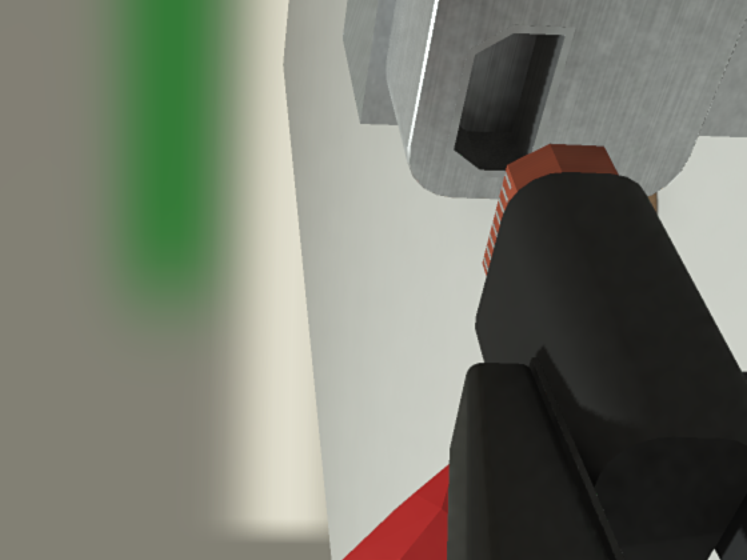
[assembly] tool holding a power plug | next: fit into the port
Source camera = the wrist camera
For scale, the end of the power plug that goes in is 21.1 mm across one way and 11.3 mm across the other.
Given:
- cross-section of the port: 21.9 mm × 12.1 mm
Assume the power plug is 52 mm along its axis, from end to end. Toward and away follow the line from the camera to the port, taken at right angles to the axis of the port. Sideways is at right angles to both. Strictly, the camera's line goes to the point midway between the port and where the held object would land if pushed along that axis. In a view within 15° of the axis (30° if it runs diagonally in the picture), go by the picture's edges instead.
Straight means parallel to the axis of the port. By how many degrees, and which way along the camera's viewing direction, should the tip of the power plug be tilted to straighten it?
2° toward the camera
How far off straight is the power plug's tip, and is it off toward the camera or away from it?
2°, away from the camera
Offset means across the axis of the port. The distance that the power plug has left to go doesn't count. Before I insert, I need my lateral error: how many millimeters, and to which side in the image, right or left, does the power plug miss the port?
1.4 mm, left
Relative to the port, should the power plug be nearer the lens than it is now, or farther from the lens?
Nearer
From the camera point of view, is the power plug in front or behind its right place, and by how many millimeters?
Behind, 0.8 mm
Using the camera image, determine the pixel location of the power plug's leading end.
(536, 216)
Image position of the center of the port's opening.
(504, 105)
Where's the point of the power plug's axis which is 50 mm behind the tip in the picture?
(649, 508)
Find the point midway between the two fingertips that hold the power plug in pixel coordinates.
(603, 408)
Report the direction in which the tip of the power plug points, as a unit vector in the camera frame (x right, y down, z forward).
[-0.02, -0.70, 0.72]
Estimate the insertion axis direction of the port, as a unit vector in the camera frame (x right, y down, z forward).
[-0.03, -0.72, 0.69]
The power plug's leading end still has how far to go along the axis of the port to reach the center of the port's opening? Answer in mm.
26.0 mm
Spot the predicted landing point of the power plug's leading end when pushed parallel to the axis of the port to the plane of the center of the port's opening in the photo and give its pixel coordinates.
(497, 113)
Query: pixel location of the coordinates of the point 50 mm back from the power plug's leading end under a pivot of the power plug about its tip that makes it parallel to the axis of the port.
(654, 518)
